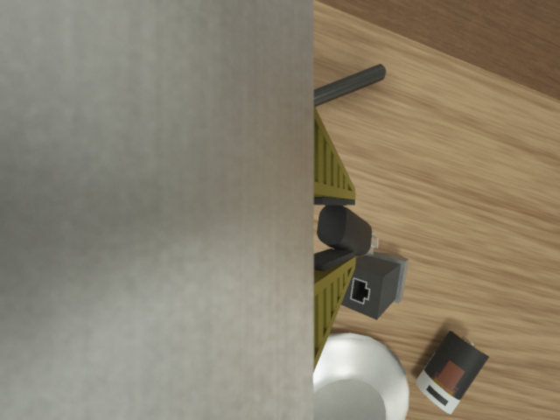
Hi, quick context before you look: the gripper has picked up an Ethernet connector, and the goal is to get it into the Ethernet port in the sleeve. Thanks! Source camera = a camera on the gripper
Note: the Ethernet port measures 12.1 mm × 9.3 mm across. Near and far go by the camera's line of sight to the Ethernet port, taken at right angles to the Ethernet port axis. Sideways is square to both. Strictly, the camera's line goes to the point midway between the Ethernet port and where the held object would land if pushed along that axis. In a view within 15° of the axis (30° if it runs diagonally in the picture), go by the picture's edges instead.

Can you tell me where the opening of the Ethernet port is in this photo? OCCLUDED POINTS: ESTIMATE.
[358, 290]

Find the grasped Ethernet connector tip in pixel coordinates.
[367, 242]

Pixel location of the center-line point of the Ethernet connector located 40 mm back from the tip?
[338, 227]

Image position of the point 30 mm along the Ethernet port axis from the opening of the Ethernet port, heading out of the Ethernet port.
[335, 306]

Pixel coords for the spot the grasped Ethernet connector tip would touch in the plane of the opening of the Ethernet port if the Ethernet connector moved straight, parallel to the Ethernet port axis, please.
[372, 241]

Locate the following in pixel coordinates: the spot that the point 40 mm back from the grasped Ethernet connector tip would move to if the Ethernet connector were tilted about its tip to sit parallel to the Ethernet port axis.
[333, 252]

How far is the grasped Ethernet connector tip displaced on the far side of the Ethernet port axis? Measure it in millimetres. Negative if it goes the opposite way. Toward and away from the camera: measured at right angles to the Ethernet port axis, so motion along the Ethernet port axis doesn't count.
-22.3

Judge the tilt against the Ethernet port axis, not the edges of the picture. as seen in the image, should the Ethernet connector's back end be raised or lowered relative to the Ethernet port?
it should be lowered.

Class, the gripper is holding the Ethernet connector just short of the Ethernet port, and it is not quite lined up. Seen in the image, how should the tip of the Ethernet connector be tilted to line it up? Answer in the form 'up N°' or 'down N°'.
up 10.8°

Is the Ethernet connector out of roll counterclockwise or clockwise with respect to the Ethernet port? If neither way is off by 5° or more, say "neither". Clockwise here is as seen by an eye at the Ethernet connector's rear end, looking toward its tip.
Counterclockwise

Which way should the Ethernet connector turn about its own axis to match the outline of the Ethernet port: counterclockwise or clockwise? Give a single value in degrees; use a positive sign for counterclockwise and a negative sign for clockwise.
-8.0

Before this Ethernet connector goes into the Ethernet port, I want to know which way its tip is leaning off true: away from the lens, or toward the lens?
Away from the lens
